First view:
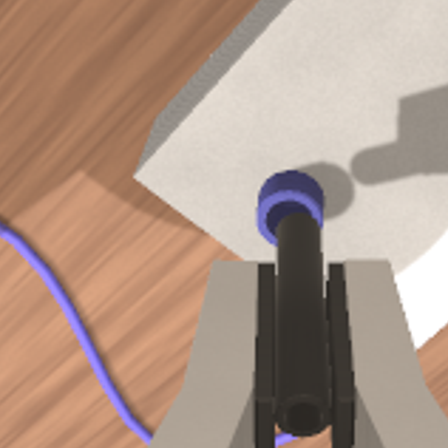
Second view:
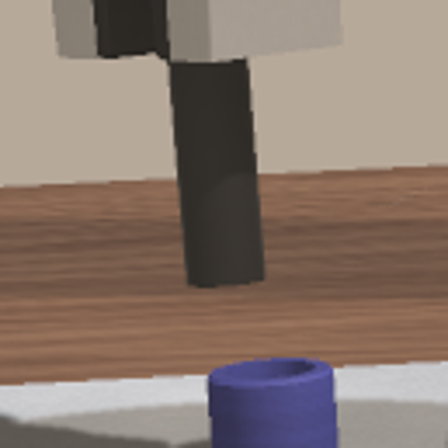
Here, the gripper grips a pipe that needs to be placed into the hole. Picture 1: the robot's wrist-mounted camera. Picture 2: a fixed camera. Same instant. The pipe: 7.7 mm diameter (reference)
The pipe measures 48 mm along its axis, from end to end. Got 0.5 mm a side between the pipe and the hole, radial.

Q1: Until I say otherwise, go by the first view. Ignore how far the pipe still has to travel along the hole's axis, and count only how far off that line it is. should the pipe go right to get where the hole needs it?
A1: no
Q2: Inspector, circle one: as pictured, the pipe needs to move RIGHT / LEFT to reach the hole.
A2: Left
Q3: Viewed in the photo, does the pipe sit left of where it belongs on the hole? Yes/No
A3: No
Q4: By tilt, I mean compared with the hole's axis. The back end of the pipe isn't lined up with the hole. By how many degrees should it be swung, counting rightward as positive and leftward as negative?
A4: -2°
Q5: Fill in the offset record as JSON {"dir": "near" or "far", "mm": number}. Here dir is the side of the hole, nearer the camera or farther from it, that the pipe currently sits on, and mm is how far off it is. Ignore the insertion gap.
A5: {"dir": "near", "mm": 3.1}
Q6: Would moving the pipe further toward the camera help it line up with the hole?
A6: No
